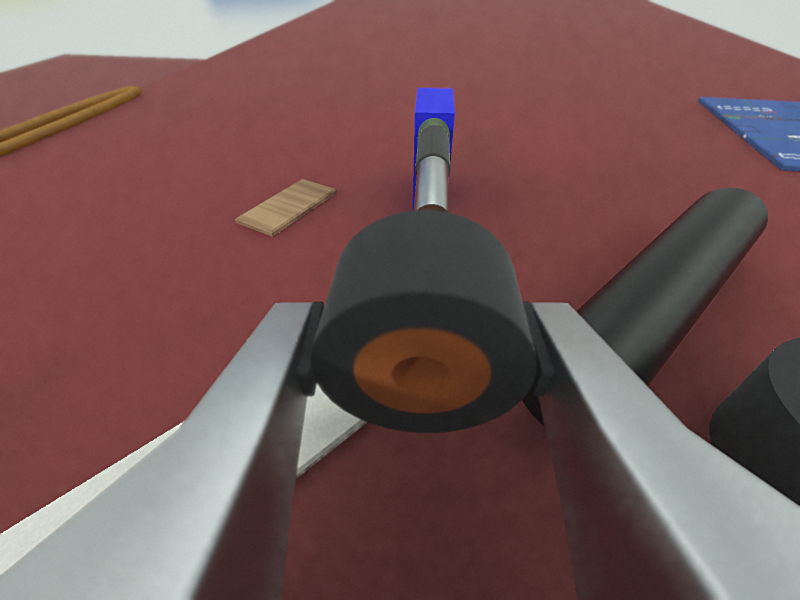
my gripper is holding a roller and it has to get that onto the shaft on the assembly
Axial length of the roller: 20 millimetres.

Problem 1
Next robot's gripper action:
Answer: Shift the roller 1.2 mm to the right. Then push it straight on.
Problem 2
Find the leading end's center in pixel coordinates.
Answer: (423, 286)
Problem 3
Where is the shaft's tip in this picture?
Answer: (431, 220)
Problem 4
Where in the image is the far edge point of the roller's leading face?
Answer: (422, 344)
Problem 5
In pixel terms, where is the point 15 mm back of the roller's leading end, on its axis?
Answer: (422, 347)
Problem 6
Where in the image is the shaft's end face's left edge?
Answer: (412, 220)
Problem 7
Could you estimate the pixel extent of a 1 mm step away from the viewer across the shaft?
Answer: 3.8
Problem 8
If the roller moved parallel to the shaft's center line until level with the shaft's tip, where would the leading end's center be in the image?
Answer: (426, 221)
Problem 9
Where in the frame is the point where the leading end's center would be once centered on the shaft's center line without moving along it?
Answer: (430, 286)
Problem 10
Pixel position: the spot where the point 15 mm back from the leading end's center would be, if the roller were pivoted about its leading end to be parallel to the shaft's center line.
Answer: (421, 348)
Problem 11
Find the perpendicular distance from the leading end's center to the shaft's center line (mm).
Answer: 1.2
